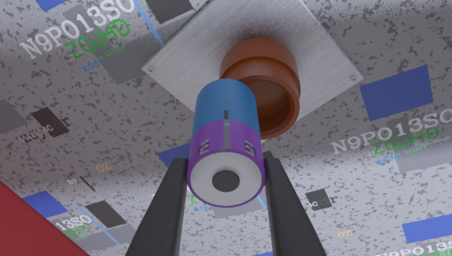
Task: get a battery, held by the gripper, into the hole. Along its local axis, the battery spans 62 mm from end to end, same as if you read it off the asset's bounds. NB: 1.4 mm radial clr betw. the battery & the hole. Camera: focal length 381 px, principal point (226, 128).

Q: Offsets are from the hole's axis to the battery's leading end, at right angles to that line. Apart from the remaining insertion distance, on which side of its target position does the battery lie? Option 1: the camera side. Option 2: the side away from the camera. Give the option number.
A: 1

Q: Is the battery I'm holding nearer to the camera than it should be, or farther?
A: It's nearer than it should be.

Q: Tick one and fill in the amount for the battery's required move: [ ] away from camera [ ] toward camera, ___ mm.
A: Away from camera, 4.3 mm

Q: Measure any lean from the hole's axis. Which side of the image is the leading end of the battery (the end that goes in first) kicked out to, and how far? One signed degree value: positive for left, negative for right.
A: 3°

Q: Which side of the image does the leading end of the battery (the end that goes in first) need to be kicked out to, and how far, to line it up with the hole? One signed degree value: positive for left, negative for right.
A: -3°

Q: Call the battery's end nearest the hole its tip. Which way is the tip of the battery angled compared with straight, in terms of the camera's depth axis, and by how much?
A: Away from the camera, 6°

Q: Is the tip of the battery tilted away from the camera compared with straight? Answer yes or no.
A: yes

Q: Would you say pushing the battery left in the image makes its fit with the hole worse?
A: Yes
